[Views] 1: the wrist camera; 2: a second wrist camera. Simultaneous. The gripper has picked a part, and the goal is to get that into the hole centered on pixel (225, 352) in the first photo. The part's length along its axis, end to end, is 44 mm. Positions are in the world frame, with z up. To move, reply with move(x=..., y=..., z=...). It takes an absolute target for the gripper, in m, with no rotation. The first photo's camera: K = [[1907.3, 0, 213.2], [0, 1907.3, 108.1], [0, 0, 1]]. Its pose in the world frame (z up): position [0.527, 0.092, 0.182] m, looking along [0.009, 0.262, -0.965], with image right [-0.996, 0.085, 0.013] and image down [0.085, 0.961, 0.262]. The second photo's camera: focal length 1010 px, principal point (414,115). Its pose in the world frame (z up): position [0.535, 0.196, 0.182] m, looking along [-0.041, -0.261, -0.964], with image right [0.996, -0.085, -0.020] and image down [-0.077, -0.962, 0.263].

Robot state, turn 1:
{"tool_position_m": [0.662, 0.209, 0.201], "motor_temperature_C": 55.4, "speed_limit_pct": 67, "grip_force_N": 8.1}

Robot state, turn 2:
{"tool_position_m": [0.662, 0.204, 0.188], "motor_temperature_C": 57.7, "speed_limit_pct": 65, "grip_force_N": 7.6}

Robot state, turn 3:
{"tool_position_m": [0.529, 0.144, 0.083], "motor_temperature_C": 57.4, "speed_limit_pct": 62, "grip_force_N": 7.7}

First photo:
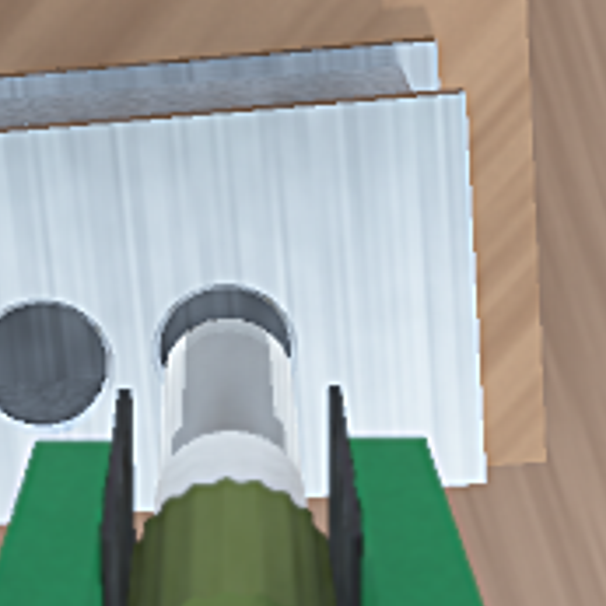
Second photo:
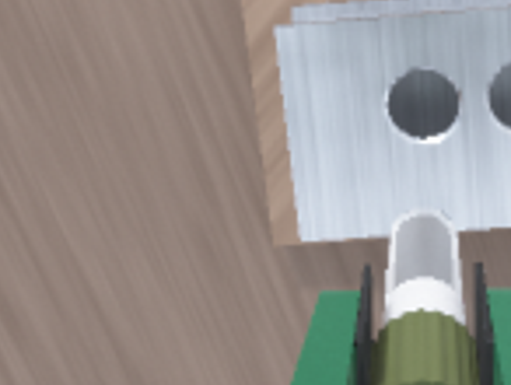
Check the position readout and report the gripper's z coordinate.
0.083 m
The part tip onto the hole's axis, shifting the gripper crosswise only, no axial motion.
move(x=0.529, y=0.154, z=0.083)
